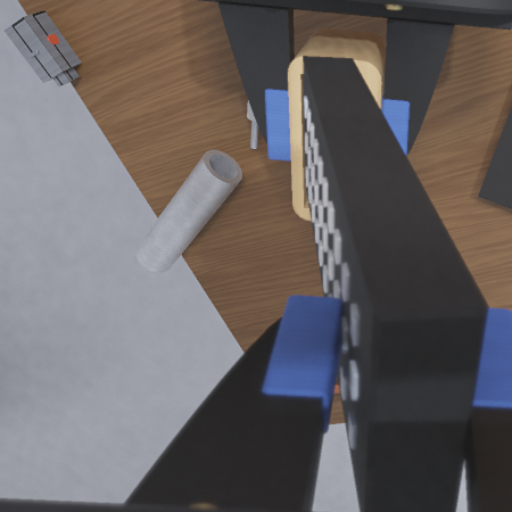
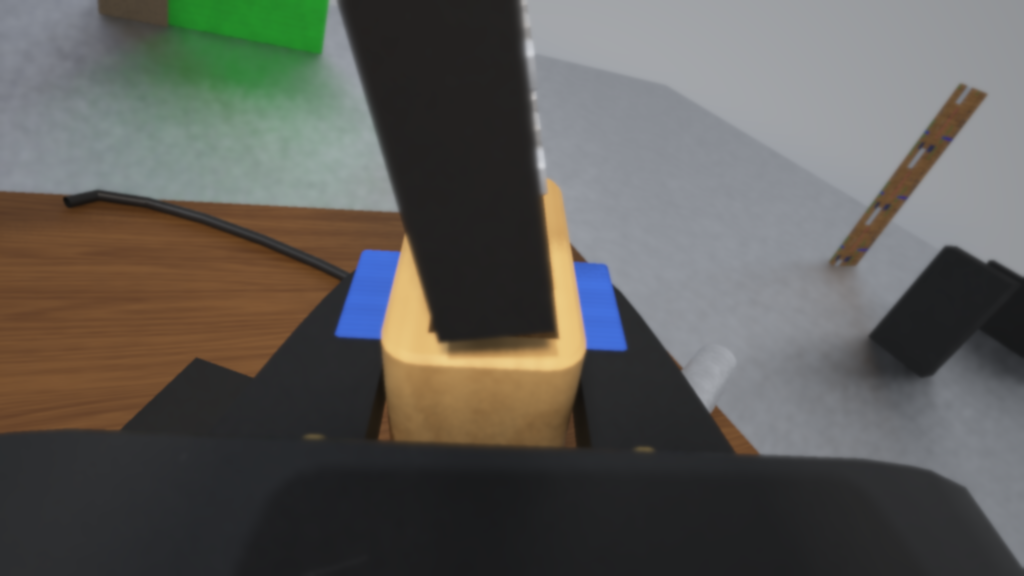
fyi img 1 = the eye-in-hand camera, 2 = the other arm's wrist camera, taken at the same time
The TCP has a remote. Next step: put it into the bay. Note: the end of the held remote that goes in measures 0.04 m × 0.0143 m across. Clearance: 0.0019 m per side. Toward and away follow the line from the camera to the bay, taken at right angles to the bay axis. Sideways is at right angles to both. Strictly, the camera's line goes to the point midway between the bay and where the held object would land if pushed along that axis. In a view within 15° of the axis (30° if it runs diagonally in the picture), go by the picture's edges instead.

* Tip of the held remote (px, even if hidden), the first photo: (327, 125)
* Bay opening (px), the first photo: (330, 147)
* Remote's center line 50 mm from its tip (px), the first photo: (346, 187)
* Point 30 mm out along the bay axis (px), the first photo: (318, 182)
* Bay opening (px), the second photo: (495, 245)
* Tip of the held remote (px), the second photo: (498, 247)
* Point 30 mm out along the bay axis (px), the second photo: (509, 60)
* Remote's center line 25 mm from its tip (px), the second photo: (469, 79)
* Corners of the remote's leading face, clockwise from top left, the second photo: (463, 188), (534, 179), (548, 332), (447, 342)
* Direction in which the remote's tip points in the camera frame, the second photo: [0.13, 0.77, 0.63]
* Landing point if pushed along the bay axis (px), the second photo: (496, 277)
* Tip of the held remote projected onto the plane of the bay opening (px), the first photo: (330, 119)

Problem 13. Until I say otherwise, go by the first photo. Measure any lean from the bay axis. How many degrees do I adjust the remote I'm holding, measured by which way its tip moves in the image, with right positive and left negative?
11.0°

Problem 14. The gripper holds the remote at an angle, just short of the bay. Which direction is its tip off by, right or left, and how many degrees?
Left, 11.0 degrees

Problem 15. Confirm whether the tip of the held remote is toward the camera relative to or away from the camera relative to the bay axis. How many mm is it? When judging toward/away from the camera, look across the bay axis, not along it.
Toward, 8 mm

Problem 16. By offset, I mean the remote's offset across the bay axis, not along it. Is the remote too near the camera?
Yes

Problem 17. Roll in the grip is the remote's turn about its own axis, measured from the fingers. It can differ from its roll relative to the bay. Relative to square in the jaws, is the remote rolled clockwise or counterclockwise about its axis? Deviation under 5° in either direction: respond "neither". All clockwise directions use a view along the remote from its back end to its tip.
neither
